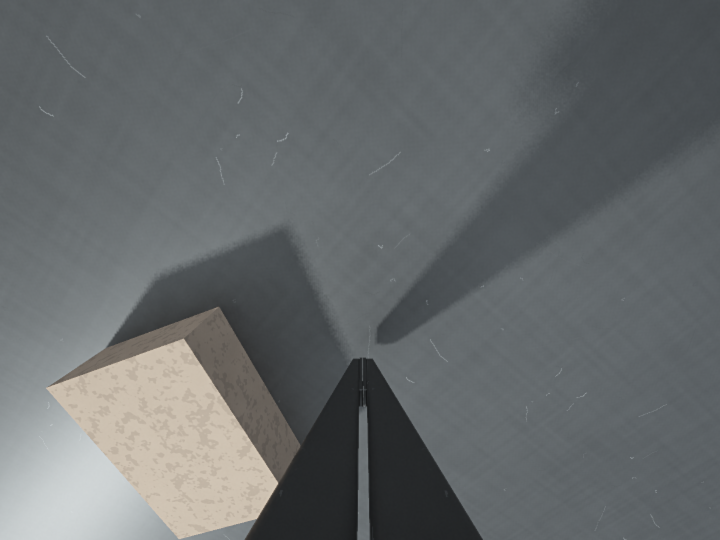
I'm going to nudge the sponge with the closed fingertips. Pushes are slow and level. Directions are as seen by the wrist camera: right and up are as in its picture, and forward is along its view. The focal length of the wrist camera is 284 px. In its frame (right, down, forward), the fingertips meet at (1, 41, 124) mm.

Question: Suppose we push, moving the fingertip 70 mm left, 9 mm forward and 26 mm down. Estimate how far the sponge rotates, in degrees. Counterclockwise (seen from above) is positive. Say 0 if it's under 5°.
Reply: 0
